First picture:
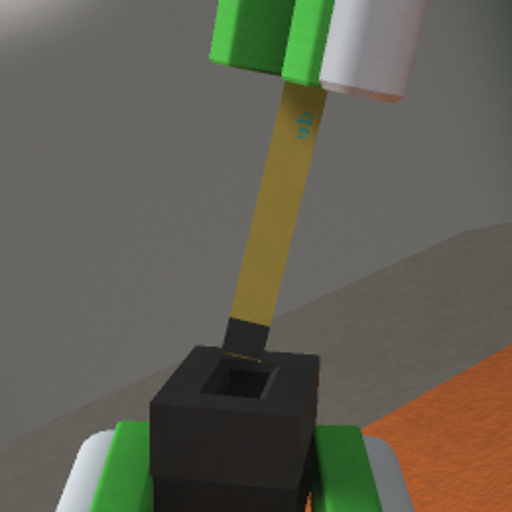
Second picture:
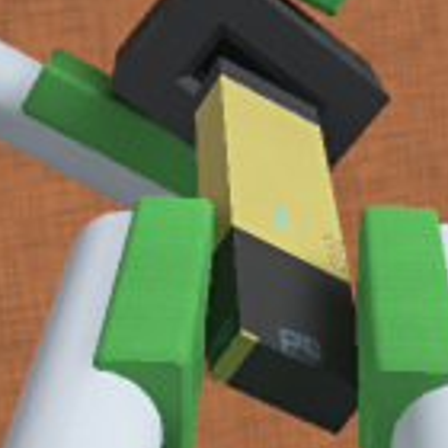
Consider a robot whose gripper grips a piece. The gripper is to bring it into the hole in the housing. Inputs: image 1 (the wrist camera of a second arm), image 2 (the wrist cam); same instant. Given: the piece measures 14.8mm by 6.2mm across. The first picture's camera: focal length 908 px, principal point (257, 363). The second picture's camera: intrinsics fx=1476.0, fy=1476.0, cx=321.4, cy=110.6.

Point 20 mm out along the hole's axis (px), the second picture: (262, 131)
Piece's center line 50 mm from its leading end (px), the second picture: (282, 323)
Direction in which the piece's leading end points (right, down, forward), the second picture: [-0.09, -0.46, 0.88]

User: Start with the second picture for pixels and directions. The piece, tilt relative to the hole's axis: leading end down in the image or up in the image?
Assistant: Up

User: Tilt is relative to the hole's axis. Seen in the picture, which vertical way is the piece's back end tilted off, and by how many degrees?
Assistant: Down, 13°
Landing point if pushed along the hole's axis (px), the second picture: (253, 92)
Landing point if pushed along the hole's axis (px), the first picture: (241, 376)
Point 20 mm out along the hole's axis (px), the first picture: (246, 252)

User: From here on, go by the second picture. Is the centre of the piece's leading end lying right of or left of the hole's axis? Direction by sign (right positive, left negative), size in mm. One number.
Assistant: 0
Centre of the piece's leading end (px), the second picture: (255, 100)
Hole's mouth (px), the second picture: (252, 93)
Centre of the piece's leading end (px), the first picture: (242, 348)

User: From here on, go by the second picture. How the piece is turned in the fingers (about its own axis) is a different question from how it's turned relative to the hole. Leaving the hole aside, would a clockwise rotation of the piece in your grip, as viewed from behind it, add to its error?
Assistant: Yes

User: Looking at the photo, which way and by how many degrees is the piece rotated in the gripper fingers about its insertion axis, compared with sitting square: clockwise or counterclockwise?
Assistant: clockwise, 30°
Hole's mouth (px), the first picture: (242, 377)

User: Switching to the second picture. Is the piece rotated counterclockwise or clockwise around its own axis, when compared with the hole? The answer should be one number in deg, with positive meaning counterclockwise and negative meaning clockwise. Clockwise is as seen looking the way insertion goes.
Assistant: 8

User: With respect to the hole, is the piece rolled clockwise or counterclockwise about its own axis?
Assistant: Counterclockwise

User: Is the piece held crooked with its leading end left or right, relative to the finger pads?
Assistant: Left
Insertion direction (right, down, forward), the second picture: [-0.10, -0.25, 0.96]
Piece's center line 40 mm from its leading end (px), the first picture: (304, 92)

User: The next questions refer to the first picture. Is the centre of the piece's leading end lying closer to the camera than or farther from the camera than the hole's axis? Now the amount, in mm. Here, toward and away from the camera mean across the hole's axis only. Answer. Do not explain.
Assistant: 0 mm

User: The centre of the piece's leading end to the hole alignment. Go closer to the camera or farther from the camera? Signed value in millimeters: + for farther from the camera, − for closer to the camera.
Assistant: 0

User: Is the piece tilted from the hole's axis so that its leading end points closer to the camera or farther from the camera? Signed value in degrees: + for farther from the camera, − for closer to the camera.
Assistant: -6
